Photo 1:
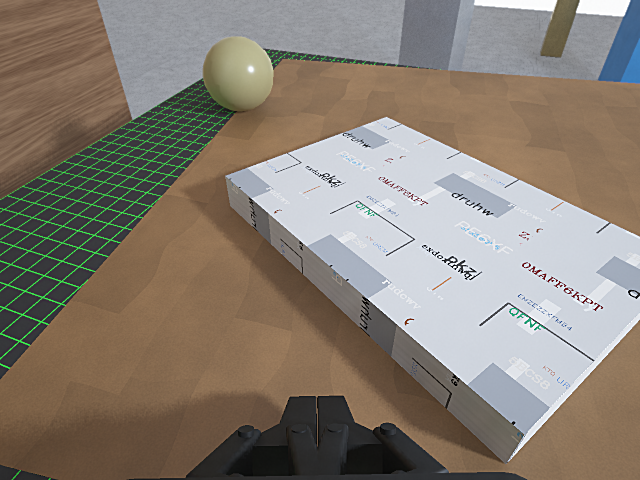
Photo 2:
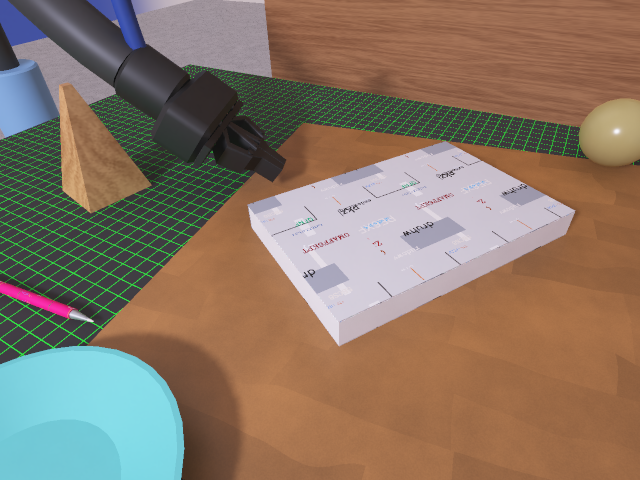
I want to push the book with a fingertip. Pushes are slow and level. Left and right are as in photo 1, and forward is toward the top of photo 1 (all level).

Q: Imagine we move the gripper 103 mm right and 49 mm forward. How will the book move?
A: It slides, and turns counterclockwise by about 30° (seen from above).

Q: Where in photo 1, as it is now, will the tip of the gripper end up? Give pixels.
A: [550, 313]

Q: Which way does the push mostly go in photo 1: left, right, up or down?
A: right

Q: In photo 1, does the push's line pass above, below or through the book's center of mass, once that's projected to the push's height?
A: Below it

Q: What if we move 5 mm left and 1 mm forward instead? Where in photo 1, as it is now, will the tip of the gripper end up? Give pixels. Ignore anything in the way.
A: [303, 418]

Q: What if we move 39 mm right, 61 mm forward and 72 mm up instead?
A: [425, 153]

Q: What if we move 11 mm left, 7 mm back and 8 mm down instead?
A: [286, 449]
